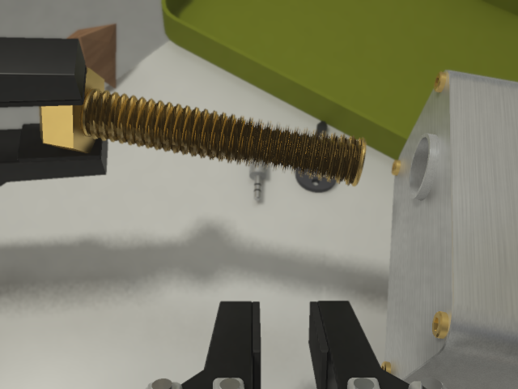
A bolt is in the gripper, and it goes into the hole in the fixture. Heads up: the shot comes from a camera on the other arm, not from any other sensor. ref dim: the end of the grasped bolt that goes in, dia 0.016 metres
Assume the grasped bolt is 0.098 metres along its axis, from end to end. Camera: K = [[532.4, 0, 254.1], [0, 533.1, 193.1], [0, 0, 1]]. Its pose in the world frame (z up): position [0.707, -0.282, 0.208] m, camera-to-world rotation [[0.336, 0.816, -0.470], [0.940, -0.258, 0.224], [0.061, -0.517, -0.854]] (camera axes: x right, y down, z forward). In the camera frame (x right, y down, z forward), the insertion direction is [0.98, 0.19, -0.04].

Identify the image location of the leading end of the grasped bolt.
(360, 162)
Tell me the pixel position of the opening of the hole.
(418, 166)
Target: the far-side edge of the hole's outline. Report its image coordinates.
(411, 165)
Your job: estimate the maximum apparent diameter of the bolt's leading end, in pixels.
46
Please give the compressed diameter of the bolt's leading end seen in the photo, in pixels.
7
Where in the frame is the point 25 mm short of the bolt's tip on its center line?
(281, 148)
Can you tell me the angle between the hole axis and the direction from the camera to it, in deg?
76
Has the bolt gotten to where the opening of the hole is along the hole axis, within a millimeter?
no
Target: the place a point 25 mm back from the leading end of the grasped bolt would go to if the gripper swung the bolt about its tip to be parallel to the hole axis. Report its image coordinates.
(281, 148)
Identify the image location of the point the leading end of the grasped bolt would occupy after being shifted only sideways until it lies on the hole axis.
(364, 156)
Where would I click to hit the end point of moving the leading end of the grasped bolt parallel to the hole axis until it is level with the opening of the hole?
(413, 172)
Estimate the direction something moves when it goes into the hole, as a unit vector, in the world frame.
[0.50, 0.87, 0.00]
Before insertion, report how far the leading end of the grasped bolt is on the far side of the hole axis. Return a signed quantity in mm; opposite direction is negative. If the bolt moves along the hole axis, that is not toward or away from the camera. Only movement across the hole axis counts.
5
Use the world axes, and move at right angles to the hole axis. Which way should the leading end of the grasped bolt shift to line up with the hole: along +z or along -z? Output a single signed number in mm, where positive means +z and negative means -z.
5
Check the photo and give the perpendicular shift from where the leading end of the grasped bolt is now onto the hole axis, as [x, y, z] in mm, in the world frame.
[0.9, -0.5, 5.0]
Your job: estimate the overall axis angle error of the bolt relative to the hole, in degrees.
0
